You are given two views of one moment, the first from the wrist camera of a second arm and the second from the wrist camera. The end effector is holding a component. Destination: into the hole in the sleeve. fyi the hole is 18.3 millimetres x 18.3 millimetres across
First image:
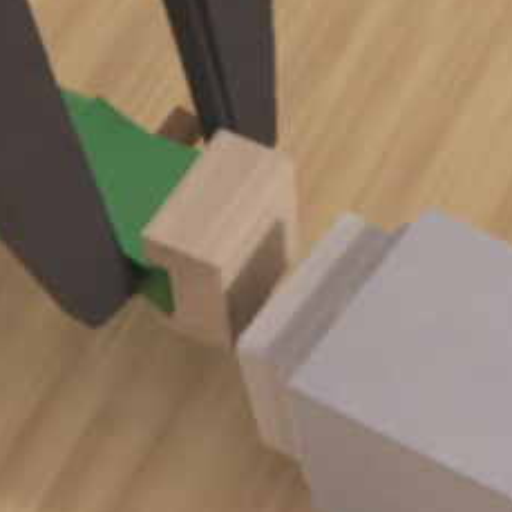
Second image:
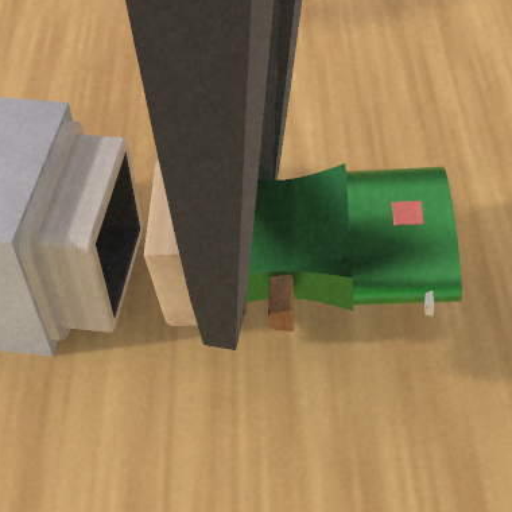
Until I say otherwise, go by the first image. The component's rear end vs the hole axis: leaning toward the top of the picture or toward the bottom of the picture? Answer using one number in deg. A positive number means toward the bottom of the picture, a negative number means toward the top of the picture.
3

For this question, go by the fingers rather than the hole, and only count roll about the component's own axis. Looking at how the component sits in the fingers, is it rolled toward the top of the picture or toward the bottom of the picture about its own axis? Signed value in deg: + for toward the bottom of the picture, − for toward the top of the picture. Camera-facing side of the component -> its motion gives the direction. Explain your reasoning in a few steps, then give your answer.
Across its leading end, its midline runs from (226, 309) to (296, 209)
Square in the fingers, that would run from (227, 311) to (296, 207)
So it's rolled about 3° toward the top of the picture
So: -3

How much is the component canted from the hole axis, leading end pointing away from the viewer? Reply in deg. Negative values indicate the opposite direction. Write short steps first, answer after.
Leading end at (262, 258)
20 mm back along its center line: (115, 197)
If it were straight, that would be at (127, 192)
The difference has a component of 9.8 px toward the viewer
At about 4.33 px/mm, that's 9.8 / 4.33 = 2.3 mm
Its rear end leans asin(2.3 / 20) = 7° that way, so its leading end points away from the viewer
So: 7

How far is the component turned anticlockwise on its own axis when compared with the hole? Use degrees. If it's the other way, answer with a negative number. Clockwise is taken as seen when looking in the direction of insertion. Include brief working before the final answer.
Across its leading end, its midline runs from (226, 309) to (296, 209)
Matched to the hole, that would run from (227, 311) to (296, 207)
So it's rolled about 2° anticlockwise
So: 2

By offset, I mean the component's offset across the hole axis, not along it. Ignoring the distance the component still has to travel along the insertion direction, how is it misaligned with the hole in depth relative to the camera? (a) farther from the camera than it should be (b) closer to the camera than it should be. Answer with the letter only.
b

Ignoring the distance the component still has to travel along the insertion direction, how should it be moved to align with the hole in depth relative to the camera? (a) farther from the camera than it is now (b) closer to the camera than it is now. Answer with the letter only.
a
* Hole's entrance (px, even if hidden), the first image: (301, 328)
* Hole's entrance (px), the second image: (120, 235)
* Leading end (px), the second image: (160, 242)
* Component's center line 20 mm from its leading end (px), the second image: (294, 237)
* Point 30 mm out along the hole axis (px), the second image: (310, 252)
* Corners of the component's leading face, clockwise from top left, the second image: (155, 161), (175, 232), (165, 322), (143, 254)
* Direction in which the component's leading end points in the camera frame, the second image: [-0.99, 0.04, 0.10]
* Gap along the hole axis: 7.8 mm
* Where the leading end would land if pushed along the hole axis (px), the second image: (110, 238)
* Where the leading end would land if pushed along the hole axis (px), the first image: (316, 284)

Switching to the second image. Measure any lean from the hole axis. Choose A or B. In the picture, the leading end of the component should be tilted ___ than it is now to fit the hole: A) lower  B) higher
B

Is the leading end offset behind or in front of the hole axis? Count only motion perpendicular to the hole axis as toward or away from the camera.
In front

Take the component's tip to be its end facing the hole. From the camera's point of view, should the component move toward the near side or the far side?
Toward the far side.
